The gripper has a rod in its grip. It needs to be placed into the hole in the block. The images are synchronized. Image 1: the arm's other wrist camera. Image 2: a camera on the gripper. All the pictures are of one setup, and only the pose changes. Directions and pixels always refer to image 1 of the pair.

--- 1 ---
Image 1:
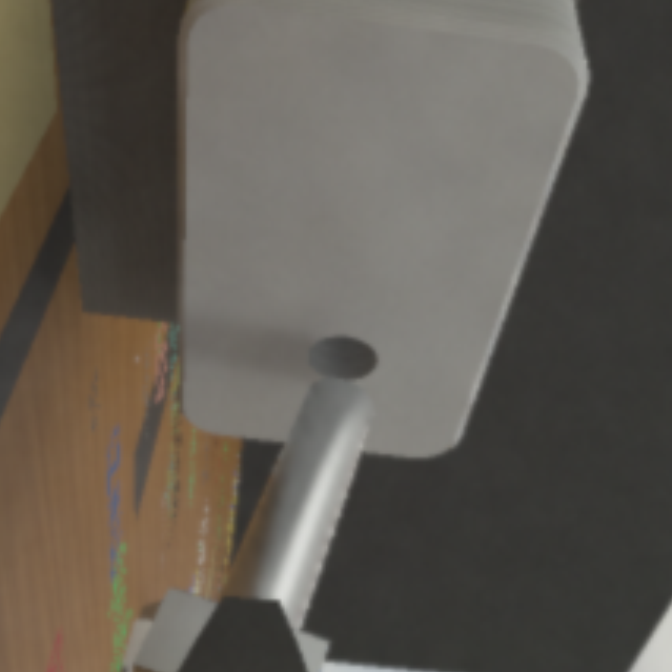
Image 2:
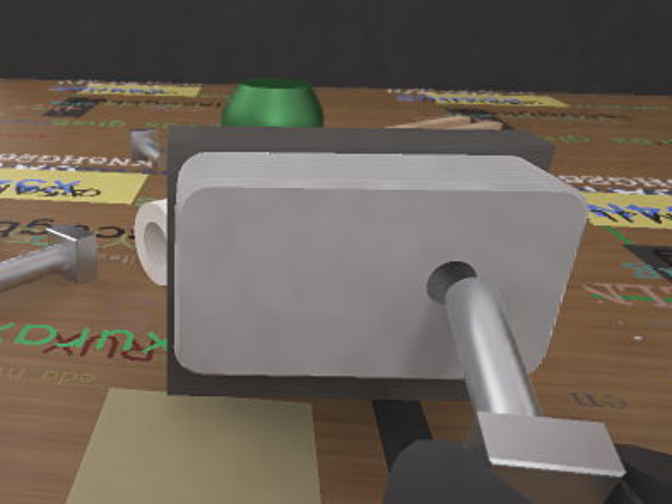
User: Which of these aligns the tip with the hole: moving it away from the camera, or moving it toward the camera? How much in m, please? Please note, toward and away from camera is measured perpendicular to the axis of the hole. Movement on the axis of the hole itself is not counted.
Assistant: Toward, 0.0014 m

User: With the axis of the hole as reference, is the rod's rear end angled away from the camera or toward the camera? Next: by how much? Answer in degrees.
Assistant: Toward, 8°

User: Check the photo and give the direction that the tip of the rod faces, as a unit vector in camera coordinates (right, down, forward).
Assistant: [0.26, -0.56, 0.79]

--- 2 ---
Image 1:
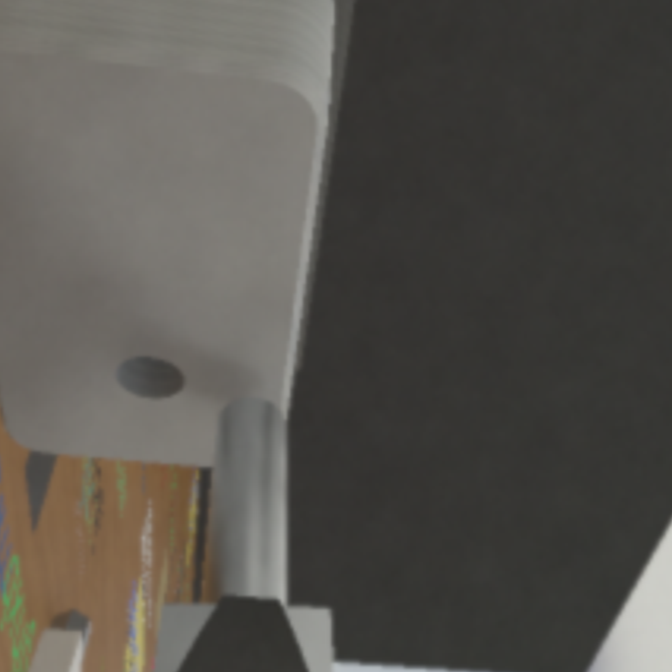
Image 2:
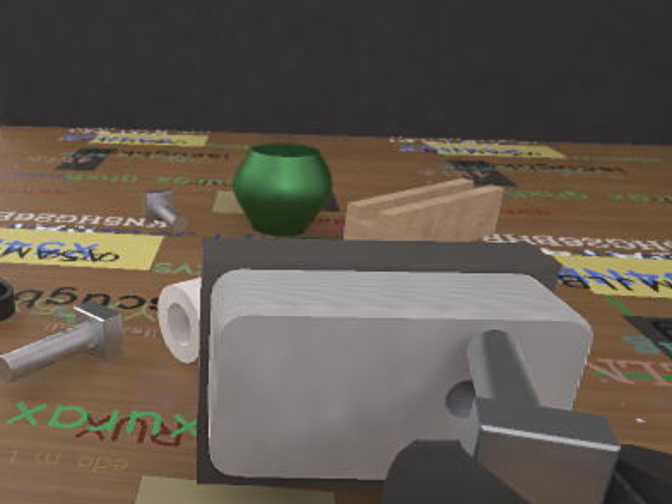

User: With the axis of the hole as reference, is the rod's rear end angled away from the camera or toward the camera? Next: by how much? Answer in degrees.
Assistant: Toward, 16°

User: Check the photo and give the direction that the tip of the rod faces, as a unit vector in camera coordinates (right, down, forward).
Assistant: [-0.06, -0.48, 0.88]

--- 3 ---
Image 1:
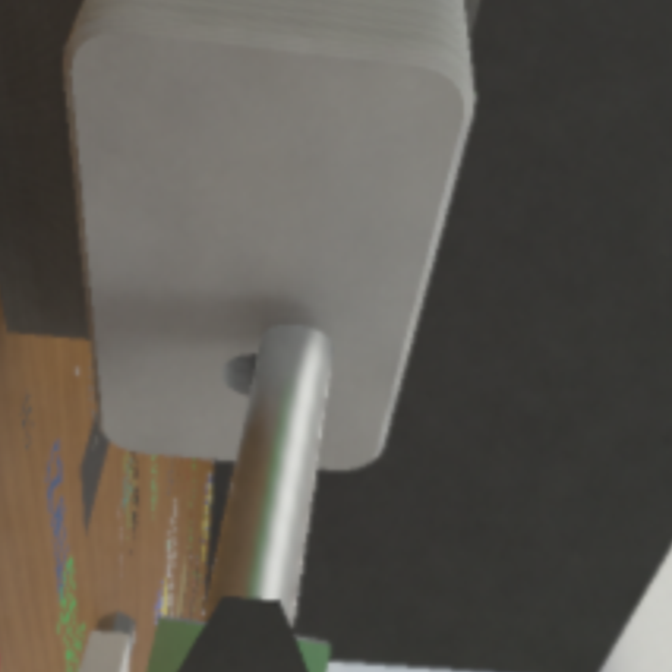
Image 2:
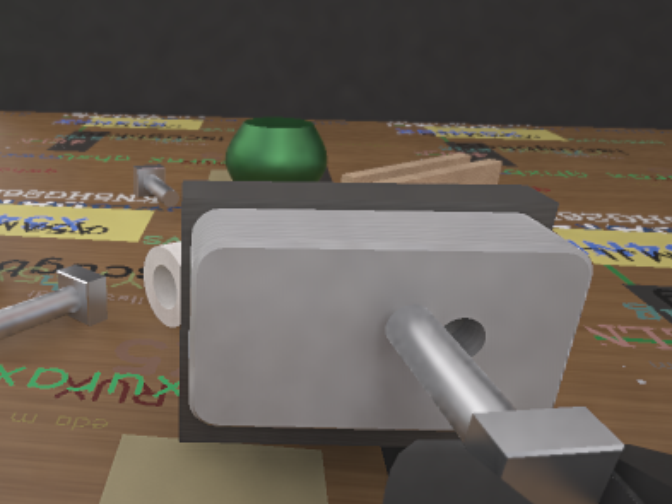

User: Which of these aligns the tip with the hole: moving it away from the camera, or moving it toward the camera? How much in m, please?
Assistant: Away, 0.0130 m

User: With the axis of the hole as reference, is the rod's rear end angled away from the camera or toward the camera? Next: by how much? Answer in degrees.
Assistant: Away, 8°

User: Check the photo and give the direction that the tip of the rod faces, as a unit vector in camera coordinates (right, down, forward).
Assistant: [0.12, -0.77, 0.62]

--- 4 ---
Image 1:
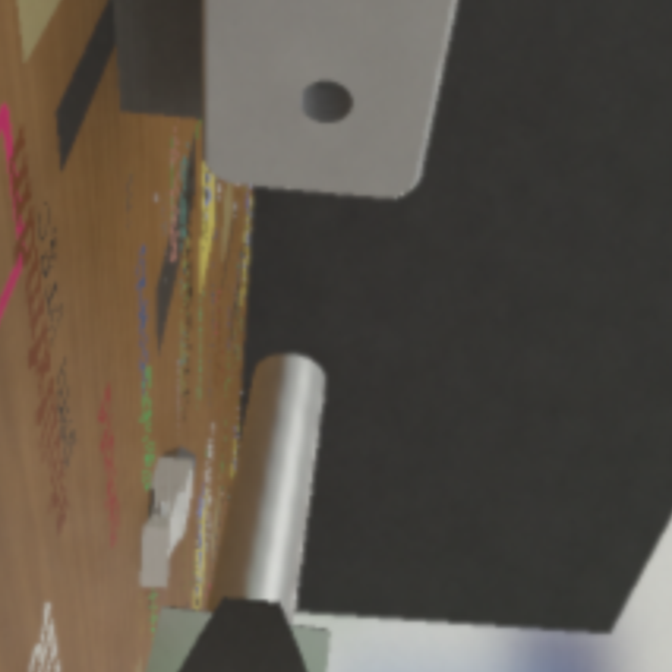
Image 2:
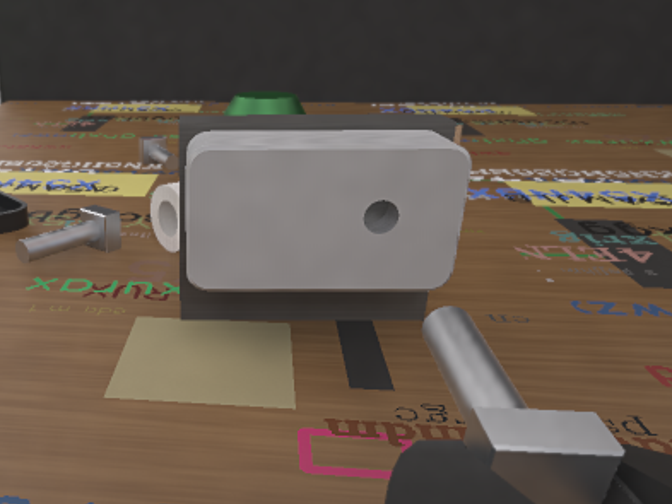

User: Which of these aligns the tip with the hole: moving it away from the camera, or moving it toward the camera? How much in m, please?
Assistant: Away, 0.0037 m

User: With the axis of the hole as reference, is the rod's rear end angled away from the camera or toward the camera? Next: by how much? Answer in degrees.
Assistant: Toward, 3°

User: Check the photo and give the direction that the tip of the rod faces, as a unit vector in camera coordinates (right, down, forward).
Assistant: [0.09, -0.65, 0.75]

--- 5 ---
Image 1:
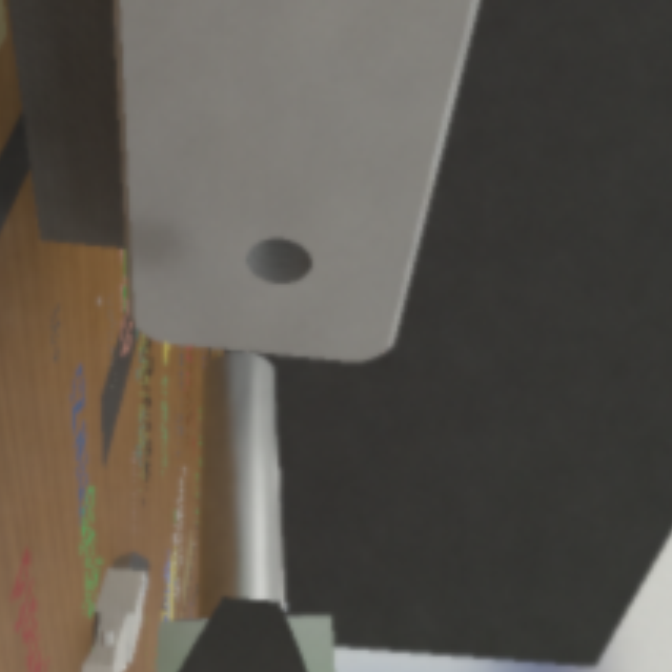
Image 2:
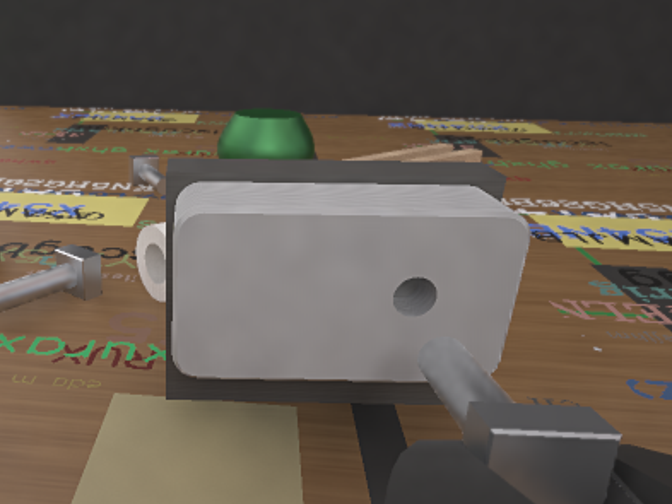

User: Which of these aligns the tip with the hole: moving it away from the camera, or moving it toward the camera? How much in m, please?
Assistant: Away, 0.0005 m

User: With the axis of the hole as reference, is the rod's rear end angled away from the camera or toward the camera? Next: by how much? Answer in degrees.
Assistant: Toward, 3°

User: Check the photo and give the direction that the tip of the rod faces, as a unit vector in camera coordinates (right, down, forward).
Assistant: [-0.09, -0.67, 0.74]

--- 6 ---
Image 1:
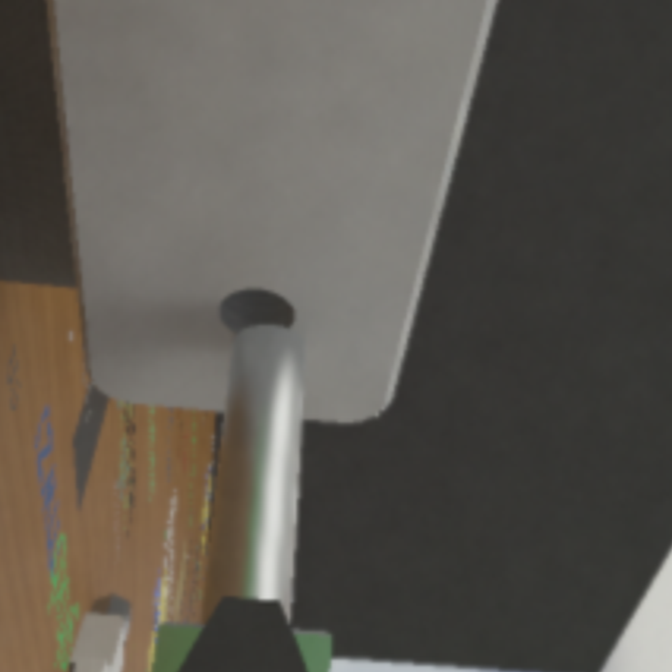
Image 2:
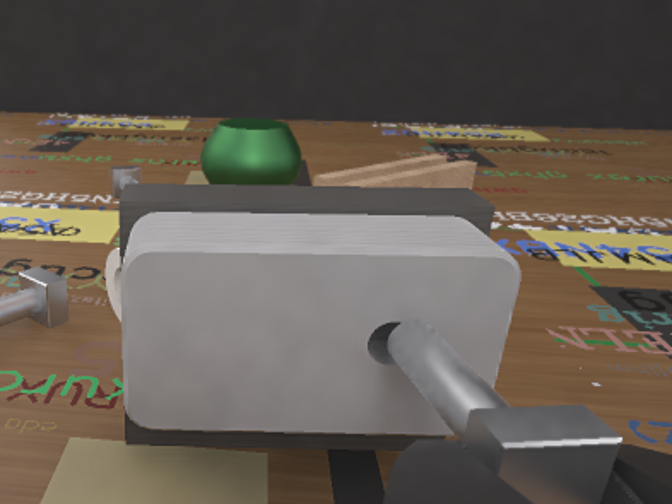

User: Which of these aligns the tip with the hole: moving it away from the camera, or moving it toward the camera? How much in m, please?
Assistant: Toward, 0.0027 m

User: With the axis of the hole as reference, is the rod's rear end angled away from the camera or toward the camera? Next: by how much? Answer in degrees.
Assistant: Away, 6°

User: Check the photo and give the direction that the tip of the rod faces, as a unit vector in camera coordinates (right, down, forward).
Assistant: [0.02, -0.77, 0.64]
